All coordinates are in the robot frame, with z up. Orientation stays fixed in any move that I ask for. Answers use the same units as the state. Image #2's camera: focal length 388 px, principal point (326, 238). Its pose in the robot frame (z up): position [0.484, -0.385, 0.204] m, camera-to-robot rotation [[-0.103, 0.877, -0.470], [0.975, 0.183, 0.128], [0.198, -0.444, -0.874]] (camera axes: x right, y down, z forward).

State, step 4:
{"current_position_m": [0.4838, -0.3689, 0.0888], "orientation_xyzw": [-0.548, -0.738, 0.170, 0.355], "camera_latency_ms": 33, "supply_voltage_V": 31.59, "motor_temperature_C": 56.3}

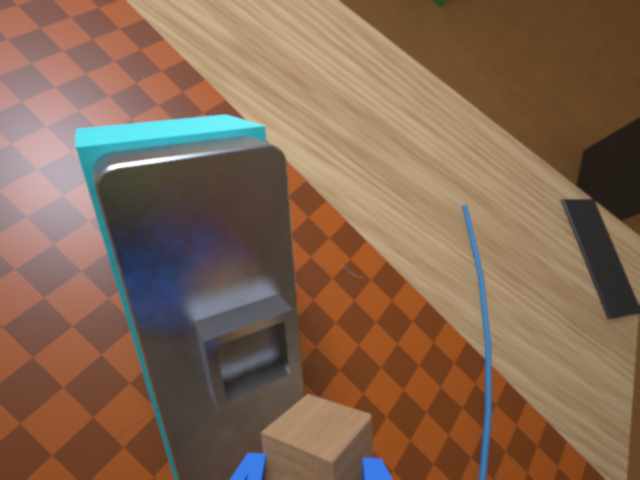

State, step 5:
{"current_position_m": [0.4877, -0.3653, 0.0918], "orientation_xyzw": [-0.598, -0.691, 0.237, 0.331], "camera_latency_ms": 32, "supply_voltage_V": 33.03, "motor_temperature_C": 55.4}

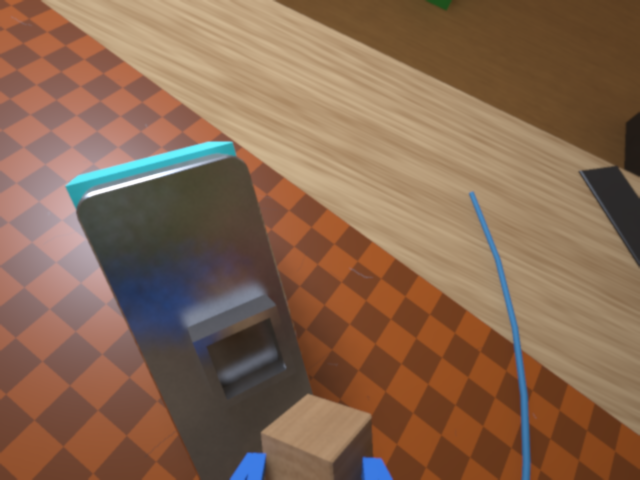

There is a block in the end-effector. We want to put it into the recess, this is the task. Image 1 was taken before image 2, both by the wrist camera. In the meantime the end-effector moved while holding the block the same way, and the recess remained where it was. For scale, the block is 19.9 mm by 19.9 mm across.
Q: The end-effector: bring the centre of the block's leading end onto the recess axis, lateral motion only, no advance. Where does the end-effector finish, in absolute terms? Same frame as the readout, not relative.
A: [0.4795, -0.3702, 0.1003]
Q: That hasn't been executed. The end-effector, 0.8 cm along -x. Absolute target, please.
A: [0.4797, -0.3653, 0.0918]
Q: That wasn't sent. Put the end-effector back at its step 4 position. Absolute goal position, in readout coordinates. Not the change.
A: [0.4838, -0.3689, 0.0888]
